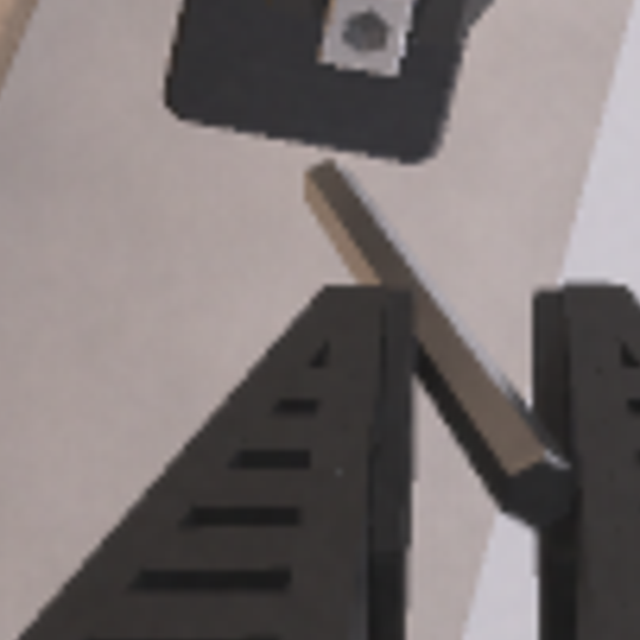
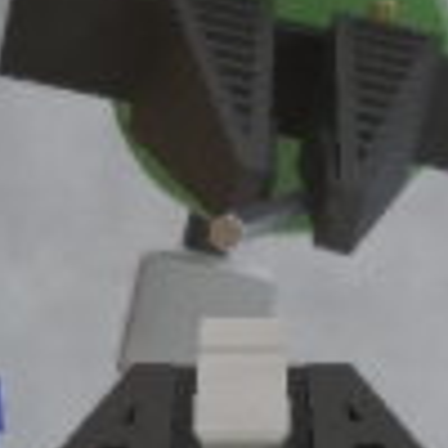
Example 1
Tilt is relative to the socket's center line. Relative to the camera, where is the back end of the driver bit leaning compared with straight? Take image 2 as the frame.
Away from the camera
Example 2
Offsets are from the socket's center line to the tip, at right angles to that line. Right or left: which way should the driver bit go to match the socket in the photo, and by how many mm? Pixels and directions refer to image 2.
Right, 2.1 mm
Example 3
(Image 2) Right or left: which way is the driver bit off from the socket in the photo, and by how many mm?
Left, 2.1 mm
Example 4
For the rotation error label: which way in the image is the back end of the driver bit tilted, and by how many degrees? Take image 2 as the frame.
Right, 9°
